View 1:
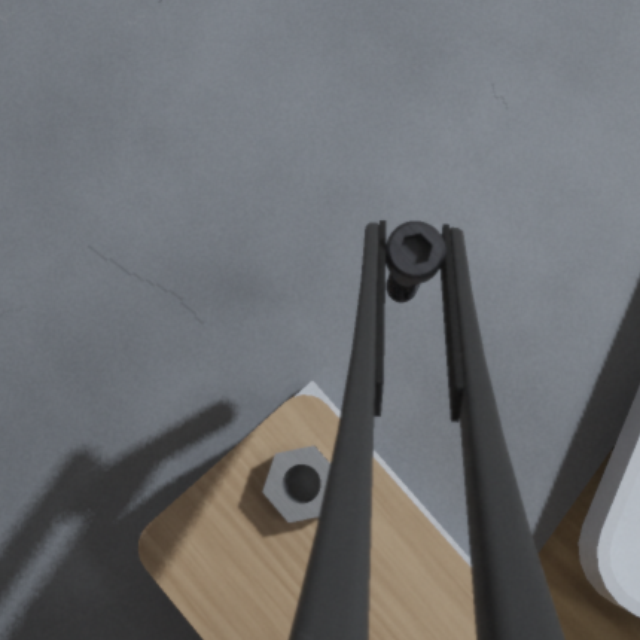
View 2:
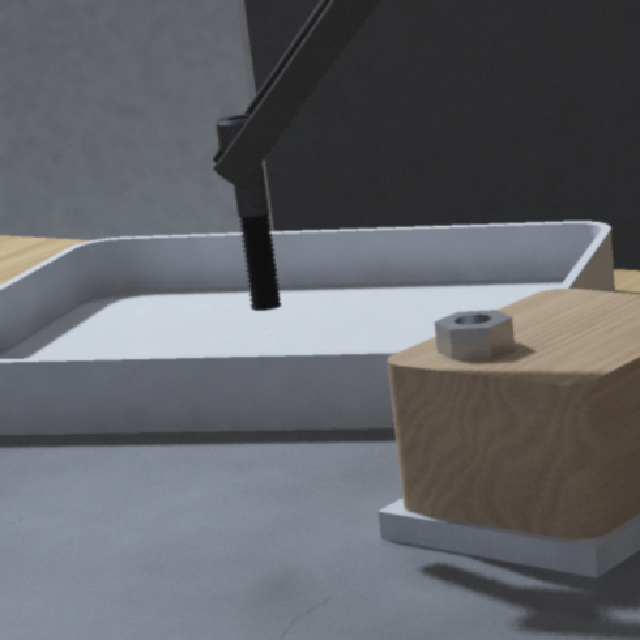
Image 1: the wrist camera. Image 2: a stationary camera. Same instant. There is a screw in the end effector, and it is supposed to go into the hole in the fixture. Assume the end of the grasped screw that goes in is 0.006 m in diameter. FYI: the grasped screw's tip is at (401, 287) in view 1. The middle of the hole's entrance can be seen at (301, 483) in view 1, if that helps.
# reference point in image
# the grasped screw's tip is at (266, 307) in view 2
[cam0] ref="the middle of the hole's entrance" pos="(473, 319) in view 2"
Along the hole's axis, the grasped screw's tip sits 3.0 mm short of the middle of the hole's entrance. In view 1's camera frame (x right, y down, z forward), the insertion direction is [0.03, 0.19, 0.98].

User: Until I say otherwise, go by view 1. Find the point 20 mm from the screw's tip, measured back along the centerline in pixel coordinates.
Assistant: (408, 268)
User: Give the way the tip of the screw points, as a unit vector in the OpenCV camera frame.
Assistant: [0.02, 0.20, 0.98]
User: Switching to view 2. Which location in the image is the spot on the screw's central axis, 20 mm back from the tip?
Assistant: (252, 204)
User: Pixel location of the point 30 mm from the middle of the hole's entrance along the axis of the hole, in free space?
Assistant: (457, 160)
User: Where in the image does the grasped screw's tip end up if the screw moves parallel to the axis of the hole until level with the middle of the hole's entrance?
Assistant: (268, 322)
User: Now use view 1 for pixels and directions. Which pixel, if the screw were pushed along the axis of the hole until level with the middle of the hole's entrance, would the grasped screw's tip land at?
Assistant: (400, 290)
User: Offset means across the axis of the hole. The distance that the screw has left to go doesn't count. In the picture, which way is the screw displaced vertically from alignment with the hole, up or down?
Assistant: Up
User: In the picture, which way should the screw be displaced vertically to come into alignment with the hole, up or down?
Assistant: Down
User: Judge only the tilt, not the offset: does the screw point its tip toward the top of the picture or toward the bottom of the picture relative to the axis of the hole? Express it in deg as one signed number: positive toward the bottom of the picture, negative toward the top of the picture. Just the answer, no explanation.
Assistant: 0
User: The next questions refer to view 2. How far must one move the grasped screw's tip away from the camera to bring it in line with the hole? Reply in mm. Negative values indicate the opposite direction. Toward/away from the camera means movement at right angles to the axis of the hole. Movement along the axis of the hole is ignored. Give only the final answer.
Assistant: -14.1
